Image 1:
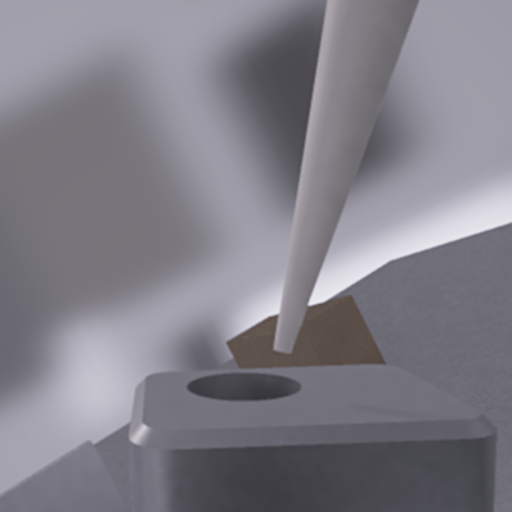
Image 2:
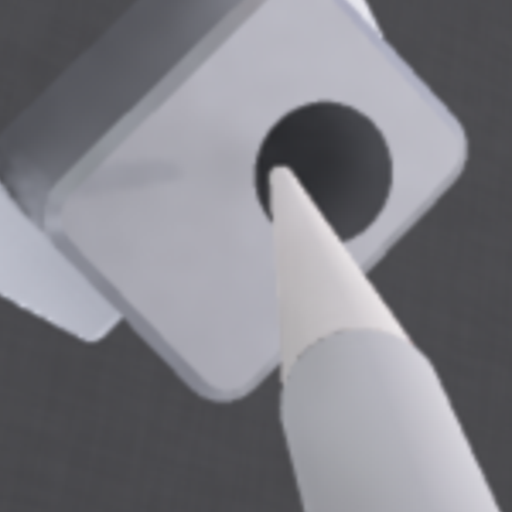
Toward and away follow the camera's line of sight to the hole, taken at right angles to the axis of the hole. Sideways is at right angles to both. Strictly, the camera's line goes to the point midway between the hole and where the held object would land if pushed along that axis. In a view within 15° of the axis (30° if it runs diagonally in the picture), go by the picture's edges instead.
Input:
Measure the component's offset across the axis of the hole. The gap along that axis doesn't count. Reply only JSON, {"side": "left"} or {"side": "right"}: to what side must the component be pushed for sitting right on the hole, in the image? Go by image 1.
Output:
{"side": "left"}
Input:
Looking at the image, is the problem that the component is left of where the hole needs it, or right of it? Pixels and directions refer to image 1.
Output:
It's right of it.
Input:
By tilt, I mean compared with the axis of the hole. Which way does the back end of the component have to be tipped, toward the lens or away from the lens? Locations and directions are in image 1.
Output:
Toward the lens
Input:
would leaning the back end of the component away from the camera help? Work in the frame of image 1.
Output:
no
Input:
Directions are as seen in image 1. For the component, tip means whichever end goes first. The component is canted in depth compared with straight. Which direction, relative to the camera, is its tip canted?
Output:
Toward the camera
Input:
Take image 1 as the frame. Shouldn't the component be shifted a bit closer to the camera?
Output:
No
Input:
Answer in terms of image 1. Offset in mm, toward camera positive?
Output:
4.0 mm
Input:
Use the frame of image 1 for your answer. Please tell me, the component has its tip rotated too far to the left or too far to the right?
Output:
Too far to the left.
